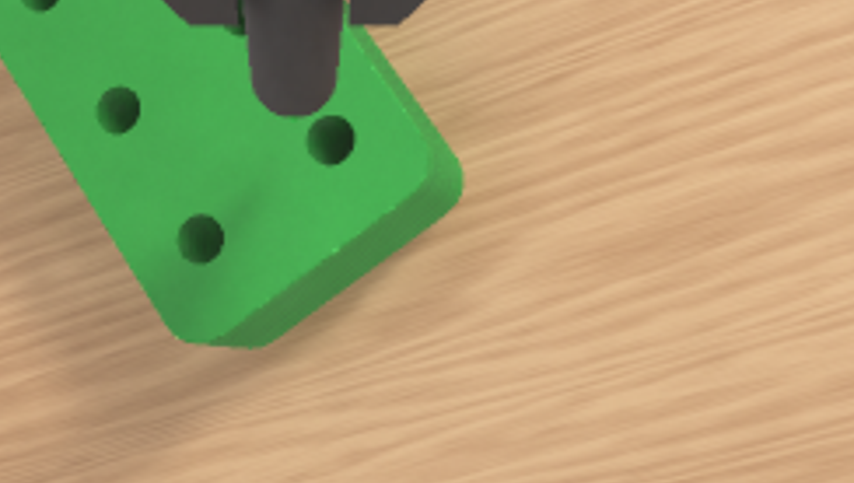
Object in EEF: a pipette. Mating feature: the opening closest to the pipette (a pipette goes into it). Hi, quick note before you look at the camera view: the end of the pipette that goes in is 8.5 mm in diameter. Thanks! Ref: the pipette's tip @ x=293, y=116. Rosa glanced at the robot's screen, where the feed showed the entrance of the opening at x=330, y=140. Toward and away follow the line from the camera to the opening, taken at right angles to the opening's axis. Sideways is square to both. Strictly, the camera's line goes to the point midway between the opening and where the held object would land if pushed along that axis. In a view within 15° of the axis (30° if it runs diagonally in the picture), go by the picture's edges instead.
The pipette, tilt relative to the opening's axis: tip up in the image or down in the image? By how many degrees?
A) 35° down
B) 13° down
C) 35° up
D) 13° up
B
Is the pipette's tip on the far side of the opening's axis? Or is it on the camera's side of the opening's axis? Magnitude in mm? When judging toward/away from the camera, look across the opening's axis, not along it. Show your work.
Tip at x=293, y=116, opening at x=330, y=140
Gap along the axis ≈ 13.8 mm
Pushed straight in, it lands at x=319, y=130
Its miss has a component of 14.7 px away from the camera
Scale that way ≈ 5.27 px/mm
Offset = 14.7 / 5.27 = 2.8 mm
Answer: Far side, 2.8 mm
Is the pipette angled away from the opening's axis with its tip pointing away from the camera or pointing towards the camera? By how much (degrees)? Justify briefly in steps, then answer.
Tip at x=293, y=116
50 mm back along its center line: x=293, y=23
If it were straight, that would be at x=176, y=53
The difference has a component of 81.3 px towards the camera
At about 6.58 px/mm, that's 81.3 / 6.58 = 12.4 mm
Its tail end leans asin(12.4 / 50) = 14° that way, so its tip points away from the camera
Answer: Away, 14°
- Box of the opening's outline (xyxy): [306, 114, 355, 165]
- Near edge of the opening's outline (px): x=352, y=151
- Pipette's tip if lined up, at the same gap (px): x=305, y=127
